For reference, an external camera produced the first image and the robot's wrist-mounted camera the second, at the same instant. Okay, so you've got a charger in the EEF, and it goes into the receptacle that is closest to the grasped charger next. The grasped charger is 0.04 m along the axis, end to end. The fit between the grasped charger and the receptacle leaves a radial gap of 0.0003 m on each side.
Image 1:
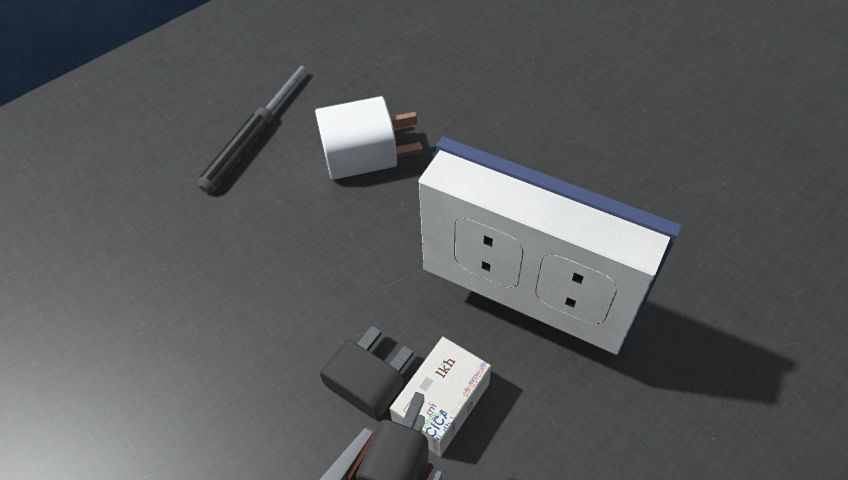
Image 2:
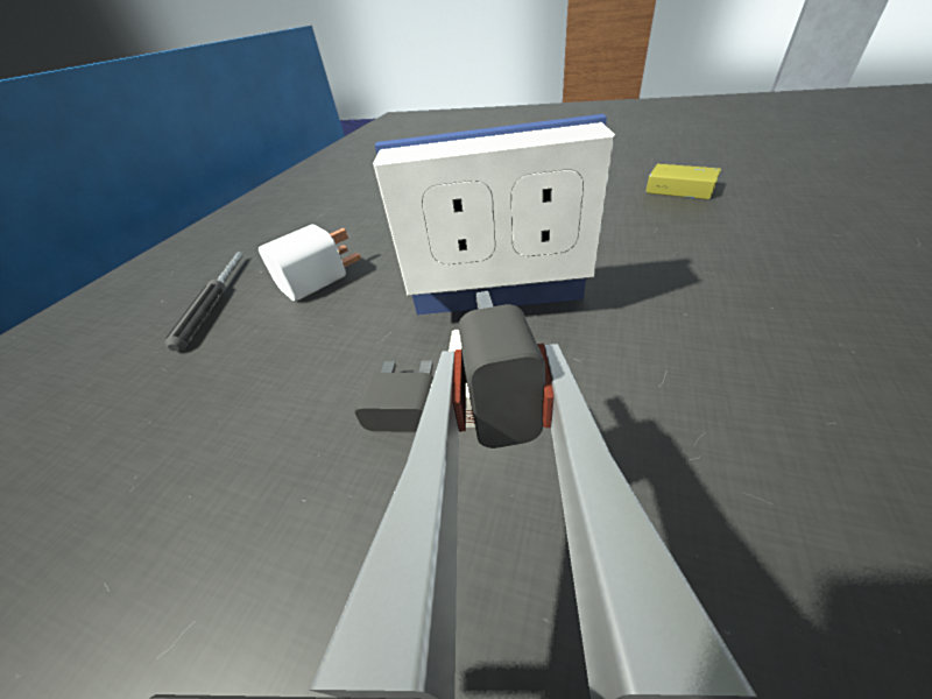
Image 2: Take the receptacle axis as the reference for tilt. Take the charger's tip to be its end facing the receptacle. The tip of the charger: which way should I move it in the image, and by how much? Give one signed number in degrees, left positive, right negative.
-7°

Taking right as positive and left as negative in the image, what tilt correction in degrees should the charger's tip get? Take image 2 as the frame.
7°

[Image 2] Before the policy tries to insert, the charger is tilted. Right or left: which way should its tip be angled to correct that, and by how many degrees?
Right, 7 degrees

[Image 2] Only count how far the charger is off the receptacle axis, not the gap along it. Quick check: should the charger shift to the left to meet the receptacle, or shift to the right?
It should shift to the left.

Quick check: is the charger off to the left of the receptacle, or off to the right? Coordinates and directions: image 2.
It's off to the right.

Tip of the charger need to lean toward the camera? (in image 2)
Yes

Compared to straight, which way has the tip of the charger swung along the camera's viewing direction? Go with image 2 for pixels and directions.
Away from the camera

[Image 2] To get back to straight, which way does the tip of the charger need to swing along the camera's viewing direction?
Toward the camera

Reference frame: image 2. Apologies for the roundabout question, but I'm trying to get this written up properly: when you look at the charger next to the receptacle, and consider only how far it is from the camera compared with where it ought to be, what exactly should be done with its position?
Move it farther from the camera

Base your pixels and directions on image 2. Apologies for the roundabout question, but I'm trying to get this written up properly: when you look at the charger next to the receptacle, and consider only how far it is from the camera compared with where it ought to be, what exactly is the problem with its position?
It's too close to the camera
